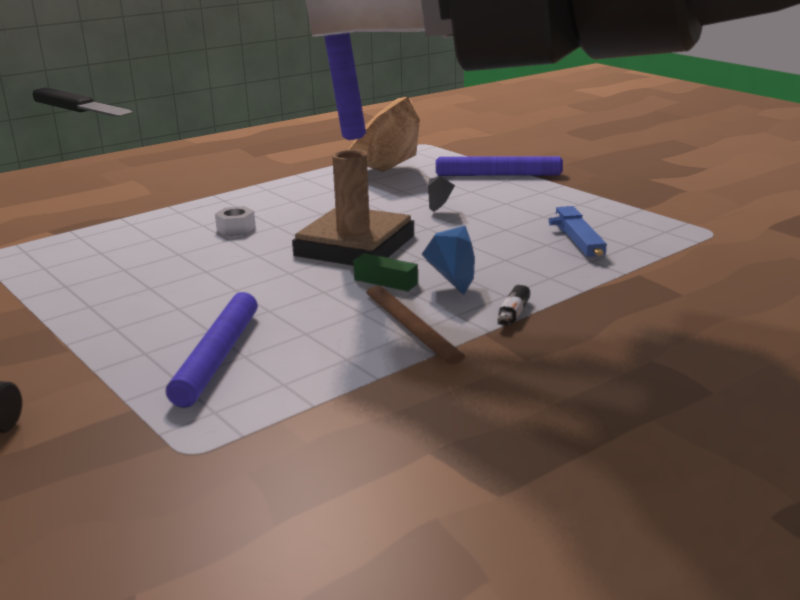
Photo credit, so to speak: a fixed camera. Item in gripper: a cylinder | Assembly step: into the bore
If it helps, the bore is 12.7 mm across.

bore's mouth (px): x=349, y=154
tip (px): x=354, y=138
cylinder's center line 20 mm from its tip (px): x=347, y=98
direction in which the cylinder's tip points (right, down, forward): [0.15, 0.92, 0.37]
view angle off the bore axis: 73.8 deg
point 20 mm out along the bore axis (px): x=347, y=115
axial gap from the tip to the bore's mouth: 8.0 mm
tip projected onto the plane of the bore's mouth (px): x=355, y=153
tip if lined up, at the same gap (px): x=348, y=138
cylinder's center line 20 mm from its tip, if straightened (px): x=352, y=98

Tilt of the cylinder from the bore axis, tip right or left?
right

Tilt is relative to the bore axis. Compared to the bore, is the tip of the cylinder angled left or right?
Right.

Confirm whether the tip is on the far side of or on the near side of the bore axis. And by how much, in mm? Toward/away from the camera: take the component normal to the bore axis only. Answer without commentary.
0.9 mm to the far side
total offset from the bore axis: 3.2 mm
